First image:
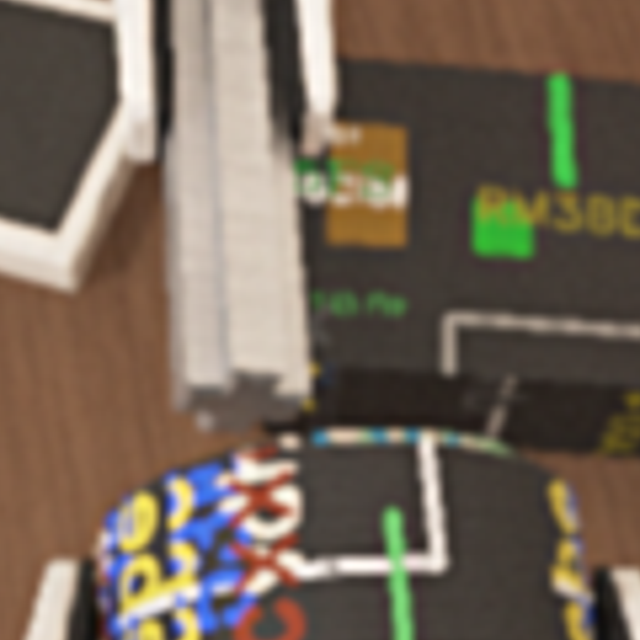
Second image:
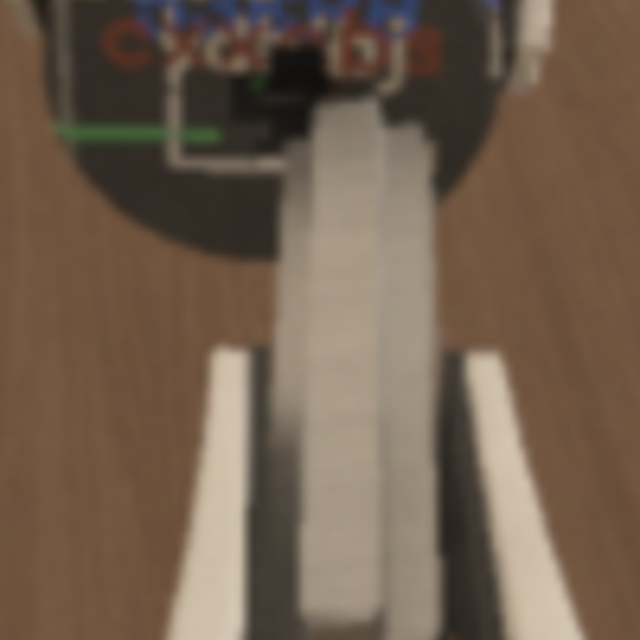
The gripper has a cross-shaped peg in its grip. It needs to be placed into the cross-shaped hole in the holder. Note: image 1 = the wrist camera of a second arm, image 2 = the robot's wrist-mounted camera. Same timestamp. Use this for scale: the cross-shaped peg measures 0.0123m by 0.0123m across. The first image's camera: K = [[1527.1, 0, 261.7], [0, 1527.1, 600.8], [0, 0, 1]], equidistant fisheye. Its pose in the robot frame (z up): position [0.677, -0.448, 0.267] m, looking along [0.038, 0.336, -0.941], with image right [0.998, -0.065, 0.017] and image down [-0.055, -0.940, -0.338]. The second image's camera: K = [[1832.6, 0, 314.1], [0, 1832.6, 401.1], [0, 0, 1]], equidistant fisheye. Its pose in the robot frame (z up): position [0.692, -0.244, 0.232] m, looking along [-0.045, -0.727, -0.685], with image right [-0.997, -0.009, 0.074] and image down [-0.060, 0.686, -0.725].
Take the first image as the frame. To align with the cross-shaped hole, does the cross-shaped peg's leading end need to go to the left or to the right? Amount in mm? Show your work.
Leading end at (241, 407), cross-shaped hole at (308, 531)
Gap along the axis ≈ 12.1 mm
Pushed straight in, it lands at (249, 524)
Its miss has a component of 58.7 px to the left
Scale that way ≈ 10.53 px/mm
Offset = 58.7 / 10.53 = 5.6 mm
So: 5.6 mm right

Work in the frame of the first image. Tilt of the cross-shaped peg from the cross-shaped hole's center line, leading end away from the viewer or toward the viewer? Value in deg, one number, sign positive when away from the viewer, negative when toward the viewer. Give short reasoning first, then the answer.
Leading end at (241, 407)
50 mm back along its center line: (220, 24)
If it were straight, that would be at (215, 7)
The difference has a component of 16.6 px away from the viewer
At about 5.5 px/mm, that's 16.6 / 5.5 = 3.0 mm
Its tail end leans asin(3.0 / 50) = 3° that way, so its leading end points toward the viewer
So: -3

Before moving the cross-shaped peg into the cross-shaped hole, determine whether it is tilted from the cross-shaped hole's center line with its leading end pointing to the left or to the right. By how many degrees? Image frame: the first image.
0 degrees

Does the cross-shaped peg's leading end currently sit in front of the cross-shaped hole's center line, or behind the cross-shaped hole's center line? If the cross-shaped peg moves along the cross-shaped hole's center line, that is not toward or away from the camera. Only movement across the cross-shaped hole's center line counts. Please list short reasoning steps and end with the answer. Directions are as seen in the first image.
The first image: leading end at (241, 407), cross-shaped hole at (308, 531)
The second image: leading end at (358, 152), cross-shaped hole at (295, 104)
Let g be the gap along the axis, d the offset away from the first image's camera, and s the offset to the right in the first image
s ≈ -5.6 mm
In the first image it looks 12.5 mm out along the axis: 0.94 g - 0.34 d - 0.01 s = 12.5
In the second image it looks 4.2 mm out along the axis: 0.53 g + 0.85 d - 0.09 s = 4.2
Solving: g = 12.1 mm, d = -3.2 mm
So: In front

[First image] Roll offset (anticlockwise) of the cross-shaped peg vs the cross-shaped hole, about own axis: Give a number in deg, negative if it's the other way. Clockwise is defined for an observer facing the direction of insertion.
13

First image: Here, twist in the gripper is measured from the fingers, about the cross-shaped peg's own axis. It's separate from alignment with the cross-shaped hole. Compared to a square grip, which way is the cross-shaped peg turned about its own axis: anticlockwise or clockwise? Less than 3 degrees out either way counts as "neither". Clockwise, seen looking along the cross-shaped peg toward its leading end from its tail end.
Anticlockwise

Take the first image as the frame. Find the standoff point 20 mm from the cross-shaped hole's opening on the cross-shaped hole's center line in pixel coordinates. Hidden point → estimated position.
(293, 345)

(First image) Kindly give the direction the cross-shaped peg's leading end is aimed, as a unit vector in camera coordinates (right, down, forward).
[0.06, 0.93, -0.35]

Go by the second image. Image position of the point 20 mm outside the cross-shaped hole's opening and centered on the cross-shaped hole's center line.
(292, 223)

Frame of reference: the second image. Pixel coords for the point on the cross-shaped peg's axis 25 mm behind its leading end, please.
(357, 336)

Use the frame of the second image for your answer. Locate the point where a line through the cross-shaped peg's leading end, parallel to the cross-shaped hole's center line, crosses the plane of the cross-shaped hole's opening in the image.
(356, 84)
